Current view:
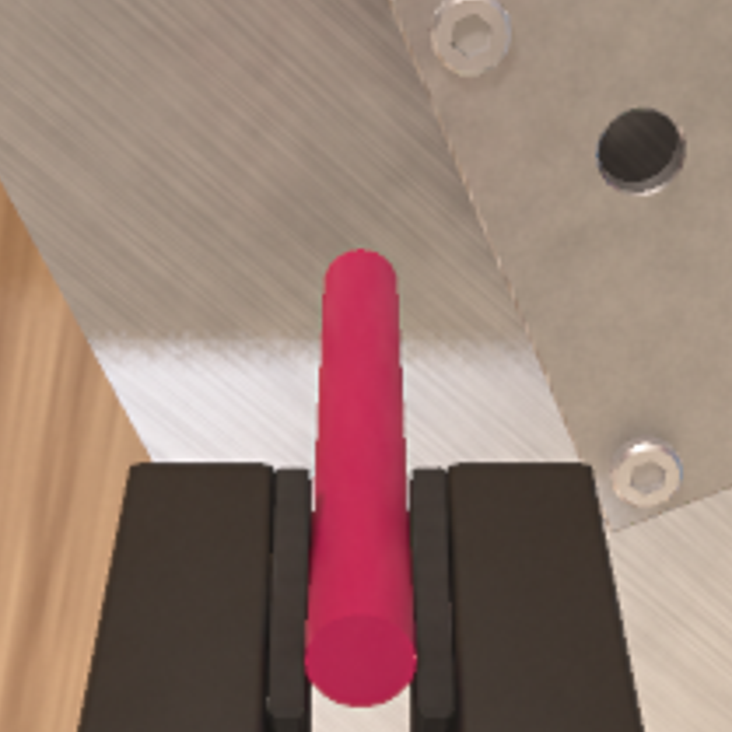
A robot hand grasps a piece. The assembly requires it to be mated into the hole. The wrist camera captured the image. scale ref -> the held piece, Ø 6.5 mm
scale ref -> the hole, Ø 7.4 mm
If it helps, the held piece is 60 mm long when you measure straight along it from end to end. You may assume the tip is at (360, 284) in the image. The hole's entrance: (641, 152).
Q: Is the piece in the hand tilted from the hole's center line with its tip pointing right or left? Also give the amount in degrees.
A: right, 1°

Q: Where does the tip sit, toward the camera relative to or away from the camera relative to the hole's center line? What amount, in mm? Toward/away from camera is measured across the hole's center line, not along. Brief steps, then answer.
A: Tip at (360, 284), hole at (641, 152)
Gap along the axis ≈ 7.5 mm
Pushed straight in, it lands at (360, 257)
Its miss has a component of 29.9 px away from the camera
Scale that way ≈ 10.86 px/mm
Offset = 29.9 / 10.86 = 2.8 mm
Answer: away, 2.8 mm

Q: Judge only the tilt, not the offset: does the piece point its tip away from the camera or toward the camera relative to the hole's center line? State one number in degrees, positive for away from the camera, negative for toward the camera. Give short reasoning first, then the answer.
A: If it were straight, the piece would be seen about 19° from end-on
It's seen about 21° from end-on
Its rear end leans 21 - 19 = 2° away from the camera, so its tip points toward the camera
Answer: -2

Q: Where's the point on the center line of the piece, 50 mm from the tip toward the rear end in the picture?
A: (360, 572)

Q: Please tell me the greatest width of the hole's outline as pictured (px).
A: 86 px

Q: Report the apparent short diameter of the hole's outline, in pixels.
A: 79 px

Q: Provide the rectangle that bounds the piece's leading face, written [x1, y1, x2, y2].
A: [323, 249, 397, 319]

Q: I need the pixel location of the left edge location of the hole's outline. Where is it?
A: (600, 163)

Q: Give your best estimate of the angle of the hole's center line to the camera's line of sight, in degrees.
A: 18°

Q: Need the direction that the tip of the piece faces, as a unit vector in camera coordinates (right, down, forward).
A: [0.00, -0.51, 0.86]
